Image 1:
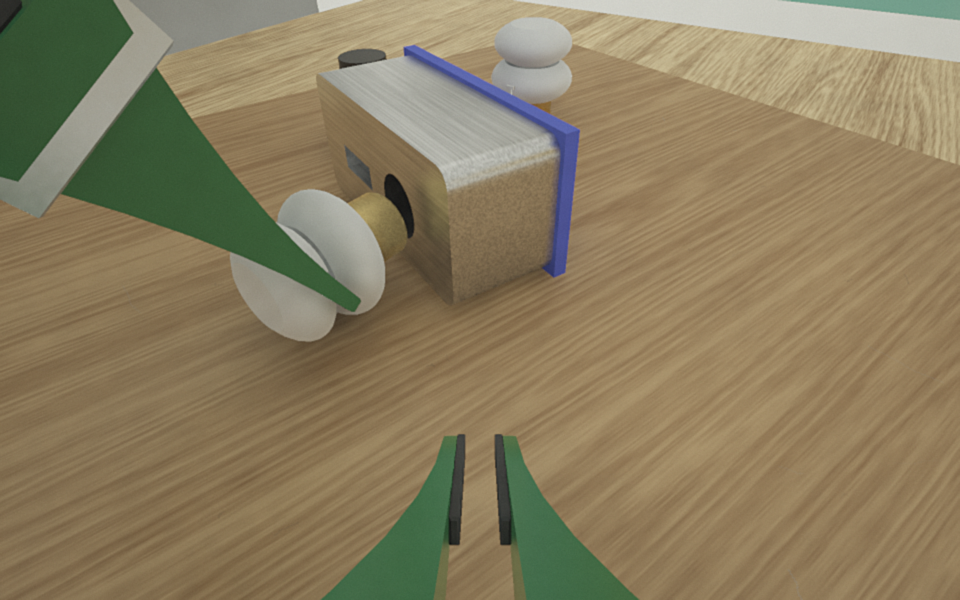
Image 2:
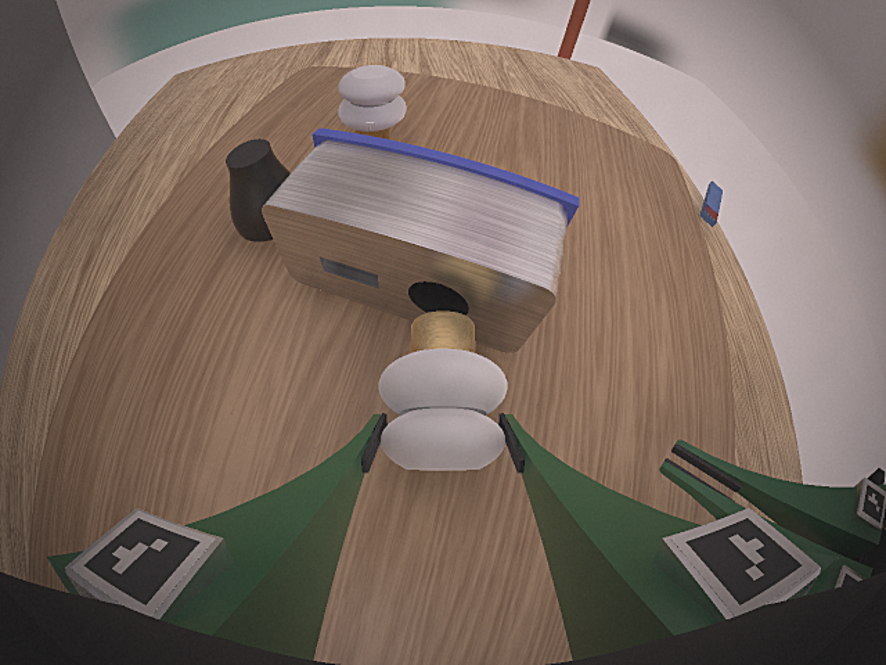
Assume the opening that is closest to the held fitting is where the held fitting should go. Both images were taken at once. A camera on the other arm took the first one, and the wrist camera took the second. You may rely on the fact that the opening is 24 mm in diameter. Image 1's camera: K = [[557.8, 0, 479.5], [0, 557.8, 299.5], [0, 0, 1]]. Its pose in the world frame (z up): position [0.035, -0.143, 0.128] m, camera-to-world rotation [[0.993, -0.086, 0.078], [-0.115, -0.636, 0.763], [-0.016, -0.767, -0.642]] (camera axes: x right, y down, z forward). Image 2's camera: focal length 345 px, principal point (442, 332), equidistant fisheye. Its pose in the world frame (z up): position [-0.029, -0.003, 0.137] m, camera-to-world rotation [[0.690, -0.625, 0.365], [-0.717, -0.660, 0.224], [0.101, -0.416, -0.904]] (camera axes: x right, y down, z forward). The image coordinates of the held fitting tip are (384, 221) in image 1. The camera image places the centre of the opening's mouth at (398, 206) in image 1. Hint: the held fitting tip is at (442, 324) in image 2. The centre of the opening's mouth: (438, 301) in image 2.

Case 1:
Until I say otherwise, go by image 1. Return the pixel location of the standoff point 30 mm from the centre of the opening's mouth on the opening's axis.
(318, 232)

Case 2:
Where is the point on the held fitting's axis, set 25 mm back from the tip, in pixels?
(328, 255)

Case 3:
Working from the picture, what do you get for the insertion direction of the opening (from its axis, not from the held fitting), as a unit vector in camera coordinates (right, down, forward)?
[0.84, -0.36, 0.40]

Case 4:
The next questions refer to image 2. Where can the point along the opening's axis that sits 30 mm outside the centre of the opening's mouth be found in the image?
(410, 373)

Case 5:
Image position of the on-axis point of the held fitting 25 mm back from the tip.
(442, 391)

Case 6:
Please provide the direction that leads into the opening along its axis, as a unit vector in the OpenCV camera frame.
[0.31, -0.85, 0.43]

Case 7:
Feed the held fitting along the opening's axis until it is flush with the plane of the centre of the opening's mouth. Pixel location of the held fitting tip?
(449, 307)

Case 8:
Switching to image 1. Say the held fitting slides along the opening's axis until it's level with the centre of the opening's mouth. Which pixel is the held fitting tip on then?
(404, 215)

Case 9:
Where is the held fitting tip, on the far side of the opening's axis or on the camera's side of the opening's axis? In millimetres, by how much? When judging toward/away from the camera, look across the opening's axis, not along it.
3.2 mm to the camera's side

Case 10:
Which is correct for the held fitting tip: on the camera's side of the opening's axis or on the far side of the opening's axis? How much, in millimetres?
3.2 mm to the camera's side

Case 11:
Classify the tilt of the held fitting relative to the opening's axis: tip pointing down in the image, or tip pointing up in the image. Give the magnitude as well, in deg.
11 degrees up

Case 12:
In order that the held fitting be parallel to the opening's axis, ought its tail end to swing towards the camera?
no

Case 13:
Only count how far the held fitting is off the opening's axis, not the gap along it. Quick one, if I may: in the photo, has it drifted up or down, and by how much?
Down, 3.6 mm

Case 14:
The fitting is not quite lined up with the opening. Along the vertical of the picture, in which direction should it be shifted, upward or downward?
Upward
